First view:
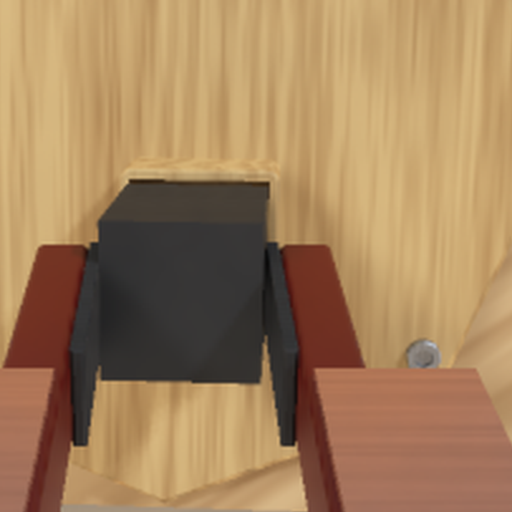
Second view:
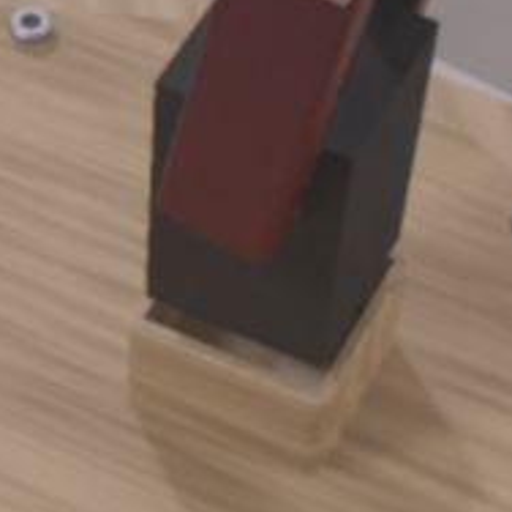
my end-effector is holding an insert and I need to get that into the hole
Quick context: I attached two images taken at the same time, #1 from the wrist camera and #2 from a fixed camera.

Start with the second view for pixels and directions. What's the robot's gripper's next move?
It's lined up and straight, so push it straight in.

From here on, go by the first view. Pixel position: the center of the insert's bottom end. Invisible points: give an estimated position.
(196, 254)

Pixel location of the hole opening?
(198, 249)

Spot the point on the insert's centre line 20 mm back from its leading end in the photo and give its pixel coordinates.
(187, 283)

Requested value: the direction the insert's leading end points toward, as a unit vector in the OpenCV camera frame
[0.08, -0.23, 0.97]

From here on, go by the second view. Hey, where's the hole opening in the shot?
(270, 288)

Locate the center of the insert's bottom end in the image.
(273, 267)

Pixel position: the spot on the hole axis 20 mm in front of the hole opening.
(285, 162)

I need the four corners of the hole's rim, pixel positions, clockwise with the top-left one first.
(226, 192), (396, 259), (317, 391), (142, 318)

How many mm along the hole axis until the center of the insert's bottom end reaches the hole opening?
3.7 mm

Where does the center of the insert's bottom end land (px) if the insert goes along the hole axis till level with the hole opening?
(271, 289)

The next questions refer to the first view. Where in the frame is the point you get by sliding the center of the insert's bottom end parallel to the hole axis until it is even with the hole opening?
(198, 249)

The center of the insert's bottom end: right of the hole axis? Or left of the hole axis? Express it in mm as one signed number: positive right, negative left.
0.0
